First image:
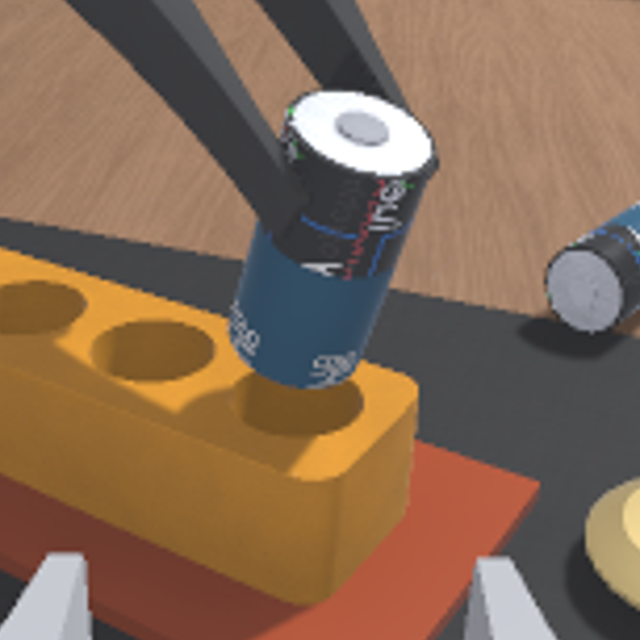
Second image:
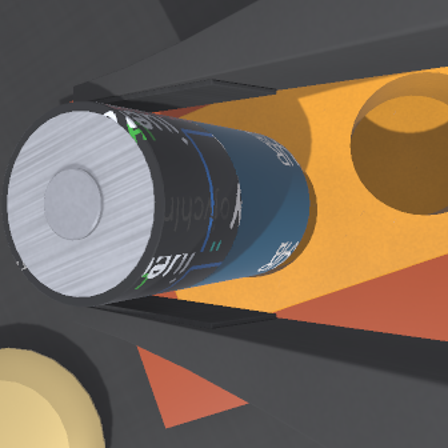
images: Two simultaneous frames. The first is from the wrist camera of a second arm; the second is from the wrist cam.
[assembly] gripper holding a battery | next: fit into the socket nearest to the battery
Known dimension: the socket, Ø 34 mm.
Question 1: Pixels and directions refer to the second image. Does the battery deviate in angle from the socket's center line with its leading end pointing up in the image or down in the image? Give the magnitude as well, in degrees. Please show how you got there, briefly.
Leading end at x=240, y=203
50 mm back along its center line: x=115, y=203
If it were straight, that would be at x=202, y=196
The difference has a component of 6.4 px down in the image
At about 5.96 px/mm, that's 6.4 / 5.96 = 1.1 mm
Its back end leans asin(1.1 / 50) = 1° that way, so its leading end points up in the image
Answer: up, 1°
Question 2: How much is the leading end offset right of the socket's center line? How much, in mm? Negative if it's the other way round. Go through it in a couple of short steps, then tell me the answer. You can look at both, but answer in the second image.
Leading end at x=240, y=203, socket at x=247, y=209
Gap along the axis ≈ 16.8 mm
Pushed straight in, it lands at x=249, y=205
Its miss has a component of 1.4 px right
Scale that way ≈ 4.01 px/mm
Offset = 1.4 / 4.01 = 0.3 mm
Answer: +0.3
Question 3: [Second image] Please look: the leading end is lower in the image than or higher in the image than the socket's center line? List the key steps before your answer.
Leading end at x=240, y=203, socket at x=247, y=209
Gap along the axis ≈ 16.8 mm
Pushed straight in, it lands at x=249, y=205
Its miss has a component of 4.2 px up in the image
Scale that way ≈ 3.98 px/mm
Offset = 4.2 / 3.98 = 1.1 mm
Answer: higher
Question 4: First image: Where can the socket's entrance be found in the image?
x=296, y=399
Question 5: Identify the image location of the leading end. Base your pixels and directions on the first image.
x=294, y=340
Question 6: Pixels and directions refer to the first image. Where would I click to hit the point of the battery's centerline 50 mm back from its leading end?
x=349, y=172
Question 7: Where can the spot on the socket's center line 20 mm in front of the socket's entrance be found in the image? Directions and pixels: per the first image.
x=299, y=327
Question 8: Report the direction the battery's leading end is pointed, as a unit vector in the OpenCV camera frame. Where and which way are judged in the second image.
[0.56, 0.00, 0.83]
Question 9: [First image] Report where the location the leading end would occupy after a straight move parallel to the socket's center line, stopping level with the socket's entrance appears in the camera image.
x=292, y=399
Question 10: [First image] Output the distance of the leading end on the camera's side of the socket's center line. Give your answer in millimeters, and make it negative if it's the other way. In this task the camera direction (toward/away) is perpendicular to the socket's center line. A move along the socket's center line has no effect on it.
+0.4
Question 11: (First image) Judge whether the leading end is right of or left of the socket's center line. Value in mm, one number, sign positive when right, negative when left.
-1.0
